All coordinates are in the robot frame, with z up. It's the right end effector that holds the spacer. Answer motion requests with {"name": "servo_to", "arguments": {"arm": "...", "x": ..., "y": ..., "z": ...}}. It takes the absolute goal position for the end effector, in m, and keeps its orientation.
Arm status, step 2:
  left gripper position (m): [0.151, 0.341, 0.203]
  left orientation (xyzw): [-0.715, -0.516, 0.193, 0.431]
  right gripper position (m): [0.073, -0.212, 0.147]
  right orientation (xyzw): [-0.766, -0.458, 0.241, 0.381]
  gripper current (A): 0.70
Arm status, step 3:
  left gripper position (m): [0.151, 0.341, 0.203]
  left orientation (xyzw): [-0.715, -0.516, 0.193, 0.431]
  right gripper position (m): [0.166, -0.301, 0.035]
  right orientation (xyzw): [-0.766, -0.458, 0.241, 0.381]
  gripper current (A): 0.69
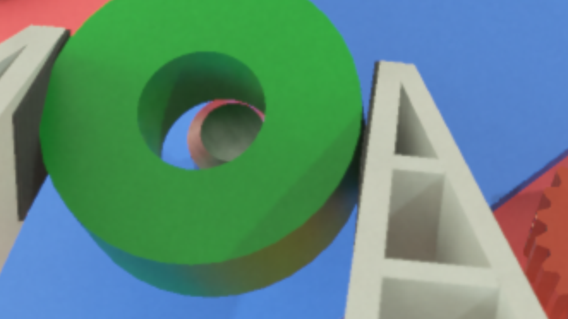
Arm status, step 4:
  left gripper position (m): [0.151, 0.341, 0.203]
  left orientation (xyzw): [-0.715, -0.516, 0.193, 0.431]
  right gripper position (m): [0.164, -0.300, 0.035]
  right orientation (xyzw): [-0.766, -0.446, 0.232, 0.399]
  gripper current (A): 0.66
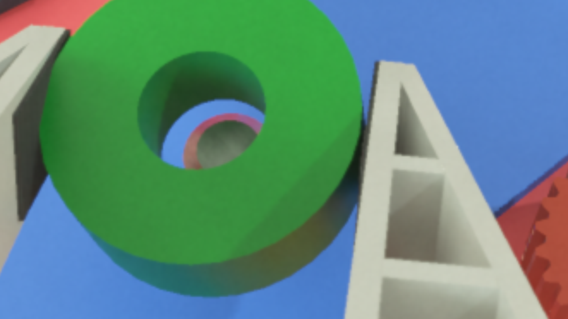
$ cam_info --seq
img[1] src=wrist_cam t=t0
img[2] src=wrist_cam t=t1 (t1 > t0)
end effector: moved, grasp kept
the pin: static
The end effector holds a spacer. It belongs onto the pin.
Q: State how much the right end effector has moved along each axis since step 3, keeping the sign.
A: [-0.002, 0.001, 0.000]

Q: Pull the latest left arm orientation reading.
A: [-0.715, -0.516, 0.193, 0.431]

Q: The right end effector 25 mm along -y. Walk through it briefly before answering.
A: Now at [0.164, -0.300, 0.035]
Move by [0.000, -0.025, 0.000]
x: 0.164 + 0.000 = 0.164
y: -0.300 - 0.025 = -0.325
z: 0.035 + 0.000 = 0.035
Final answer: {"name": "servo_to", "arguments": {"arm": "right", "x": 0.164, "y": -0.325, "z": 0.035}}
